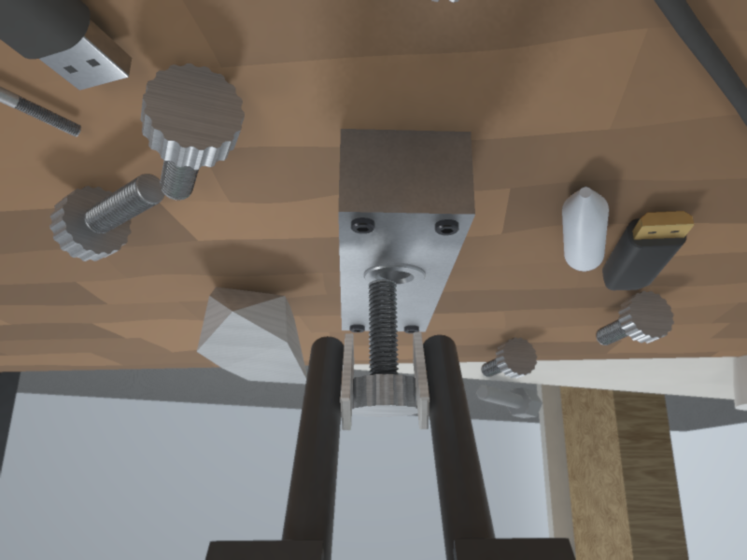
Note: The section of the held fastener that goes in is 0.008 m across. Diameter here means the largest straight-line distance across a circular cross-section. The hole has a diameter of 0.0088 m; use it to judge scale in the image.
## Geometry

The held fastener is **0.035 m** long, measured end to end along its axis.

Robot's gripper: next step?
Move the held fastener 3 mm right. Then slide it straight in.
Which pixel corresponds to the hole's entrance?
(394, 277)
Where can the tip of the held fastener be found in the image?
(382, 283)
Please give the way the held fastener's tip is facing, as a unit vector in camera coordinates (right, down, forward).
[-0.01, -0.94, 0.35]
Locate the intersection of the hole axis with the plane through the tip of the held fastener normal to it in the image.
(394, 283)
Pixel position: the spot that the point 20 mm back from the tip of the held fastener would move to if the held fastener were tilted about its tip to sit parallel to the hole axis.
(382, 355)
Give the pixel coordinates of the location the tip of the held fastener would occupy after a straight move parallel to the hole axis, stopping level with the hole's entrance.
(382, 277)
